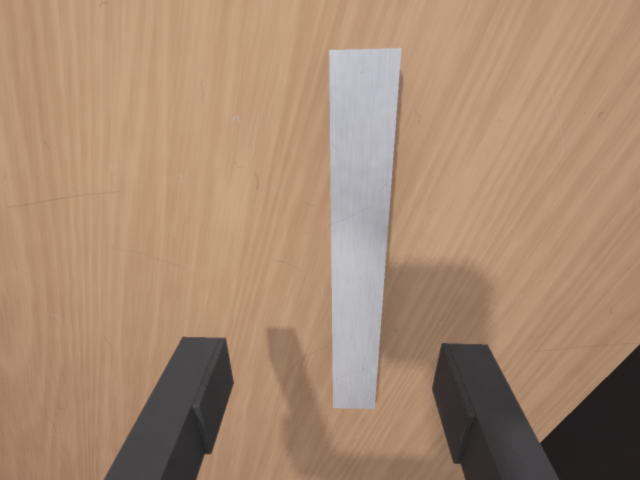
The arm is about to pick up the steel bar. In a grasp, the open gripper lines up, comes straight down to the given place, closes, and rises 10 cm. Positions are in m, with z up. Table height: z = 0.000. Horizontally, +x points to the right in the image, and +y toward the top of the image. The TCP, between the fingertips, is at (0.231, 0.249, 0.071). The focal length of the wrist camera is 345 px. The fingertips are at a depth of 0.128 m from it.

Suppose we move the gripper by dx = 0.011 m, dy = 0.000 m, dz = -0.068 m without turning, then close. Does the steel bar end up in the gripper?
Yes.

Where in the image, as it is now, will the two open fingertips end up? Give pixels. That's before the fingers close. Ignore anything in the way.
(284, 264) and (425, 267)
